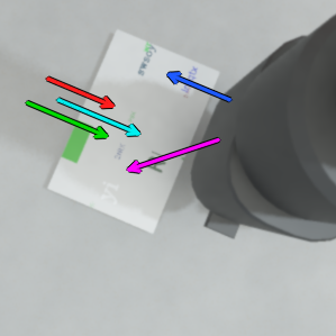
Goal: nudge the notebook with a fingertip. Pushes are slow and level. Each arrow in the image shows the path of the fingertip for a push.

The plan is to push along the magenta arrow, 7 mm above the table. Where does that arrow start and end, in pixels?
From (218, 139) to (129, 169)

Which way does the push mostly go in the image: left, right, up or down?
left

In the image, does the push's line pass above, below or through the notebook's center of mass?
Below it

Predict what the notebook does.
It slides, and turns clockwise by about 25° (seen from above).
